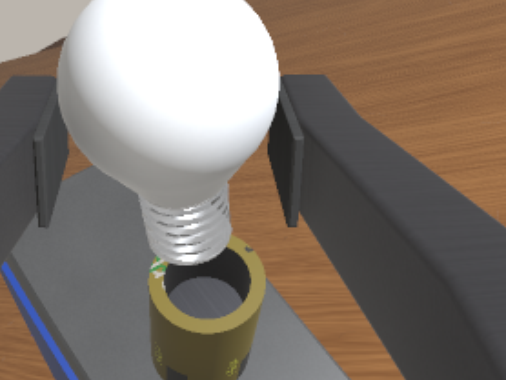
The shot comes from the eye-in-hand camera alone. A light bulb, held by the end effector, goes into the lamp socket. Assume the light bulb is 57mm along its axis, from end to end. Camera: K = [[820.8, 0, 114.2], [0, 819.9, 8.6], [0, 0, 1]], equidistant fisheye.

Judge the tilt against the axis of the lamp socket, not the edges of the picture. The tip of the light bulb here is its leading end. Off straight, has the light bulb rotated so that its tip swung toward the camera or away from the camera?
Toward the camera
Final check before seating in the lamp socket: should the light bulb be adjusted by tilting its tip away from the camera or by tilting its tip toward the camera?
It should be adjusted by tilting its tip 11° away from the camera.
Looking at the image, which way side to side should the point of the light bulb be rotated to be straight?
Left
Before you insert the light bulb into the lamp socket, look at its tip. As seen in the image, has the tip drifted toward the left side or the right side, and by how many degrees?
The right side, 7 degrees
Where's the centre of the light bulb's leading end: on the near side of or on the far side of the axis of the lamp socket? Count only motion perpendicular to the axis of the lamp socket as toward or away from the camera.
far side
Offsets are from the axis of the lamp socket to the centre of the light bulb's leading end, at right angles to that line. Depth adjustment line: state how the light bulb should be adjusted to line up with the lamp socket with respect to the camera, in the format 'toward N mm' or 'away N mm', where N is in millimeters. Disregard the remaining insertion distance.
toward 1.1 mm
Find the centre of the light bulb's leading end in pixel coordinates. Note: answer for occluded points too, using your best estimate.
[189, 234]
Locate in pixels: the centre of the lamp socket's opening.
[207, 280]
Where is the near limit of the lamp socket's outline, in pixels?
[204, 319]
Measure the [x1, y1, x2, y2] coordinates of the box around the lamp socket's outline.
[163, 242, 250, 319]
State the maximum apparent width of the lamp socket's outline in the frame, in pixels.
87 px
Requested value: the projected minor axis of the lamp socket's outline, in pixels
76 px
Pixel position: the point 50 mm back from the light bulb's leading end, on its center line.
[159, 25]
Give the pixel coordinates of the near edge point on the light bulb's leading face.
[185, 265]
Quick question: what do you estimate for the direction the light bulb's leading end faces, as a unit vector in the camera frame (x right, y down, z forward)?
[0.15, 0.83, 0.53]
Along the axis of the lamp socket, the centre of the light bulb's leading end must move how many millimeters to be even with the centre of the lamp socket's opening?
17.3 mm
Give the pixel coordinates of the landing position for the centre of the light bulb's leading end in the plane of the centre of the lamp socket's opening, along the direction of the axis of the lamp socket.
[187, 274]
